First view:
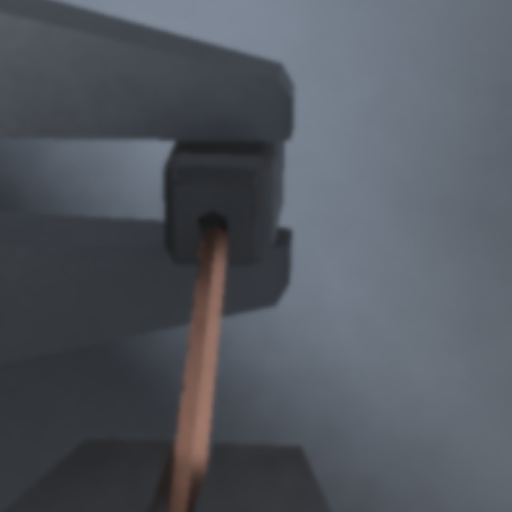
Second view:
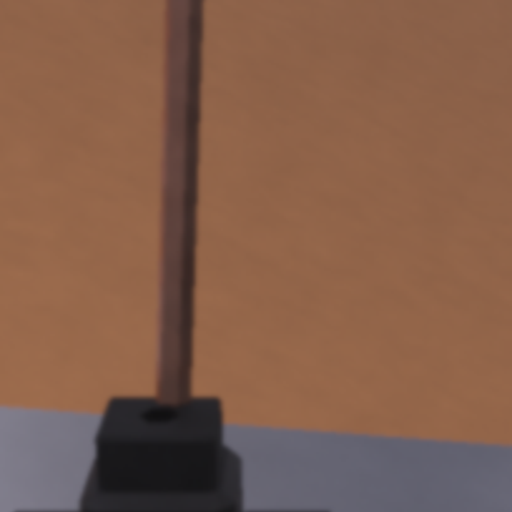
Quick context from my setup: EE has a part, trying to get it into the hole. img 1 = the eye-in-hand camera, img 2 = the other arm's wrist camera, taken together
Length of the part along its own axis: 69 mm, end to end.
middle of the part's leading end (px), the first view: (214, 238)
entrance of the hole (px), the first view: (212, 225)
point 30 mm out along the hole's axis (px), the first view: (178, 327)
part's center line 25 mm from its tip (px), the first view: (203, 336)
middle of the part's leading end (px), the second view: (173, 401)
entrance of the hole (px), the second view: (159, 415)
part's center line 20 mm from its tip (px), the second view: (180, 160)
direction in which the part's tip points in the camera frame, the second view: [-0.06, 0.96, 0.28]
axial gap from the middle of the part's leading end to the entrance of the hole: 0.0011 m
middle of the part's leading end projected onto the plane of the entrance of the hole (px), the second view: (173, 413)
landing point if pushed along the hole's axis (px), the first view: (216, 235)
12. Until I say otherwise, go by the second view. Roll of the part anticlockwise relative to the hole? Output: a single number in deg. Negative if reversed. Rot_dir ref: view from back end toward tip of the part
-11
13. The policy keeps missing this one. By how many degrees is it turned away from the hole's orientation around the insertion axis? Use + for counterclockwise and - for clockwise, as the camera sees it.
-11°
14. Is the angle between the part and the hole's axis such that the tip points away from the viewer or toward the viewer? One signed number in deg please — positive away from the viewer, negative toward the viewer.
-3
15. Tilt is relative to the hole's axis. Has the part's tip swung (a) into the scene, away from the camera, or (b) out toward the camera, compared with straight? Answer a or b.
b
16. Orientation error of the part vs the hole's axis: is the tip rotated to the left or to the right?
left
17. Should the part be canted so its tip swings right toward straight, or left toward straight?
Right
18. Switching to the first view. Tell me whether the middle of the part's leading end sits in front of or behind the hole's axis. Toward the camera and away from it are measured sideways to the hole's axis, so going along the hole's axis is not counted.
behind
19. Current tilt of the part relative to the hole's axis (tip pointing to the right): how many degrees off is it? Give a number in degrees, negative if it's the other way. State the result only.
-4
